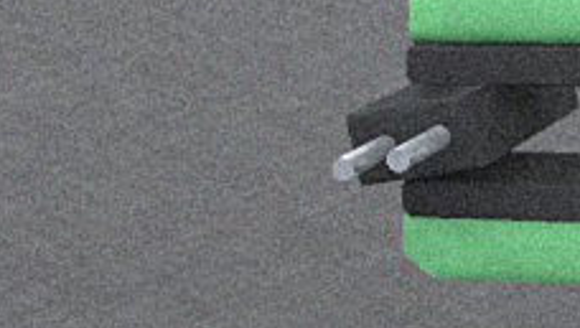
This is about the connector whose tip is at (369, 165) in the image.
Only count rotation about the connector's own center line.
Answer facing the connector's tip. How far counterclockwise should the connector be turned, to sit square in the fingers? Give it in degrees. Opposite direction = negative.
-14

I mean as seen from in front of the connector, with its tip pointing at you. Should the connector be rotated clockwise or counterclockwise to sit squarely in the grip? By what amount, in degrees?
14° clockwise

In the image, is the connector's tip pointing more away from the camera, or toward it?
toward

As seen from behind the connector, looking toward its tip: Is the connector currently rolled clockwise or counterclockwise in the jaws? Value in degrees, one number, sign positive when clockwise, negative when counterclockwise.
14
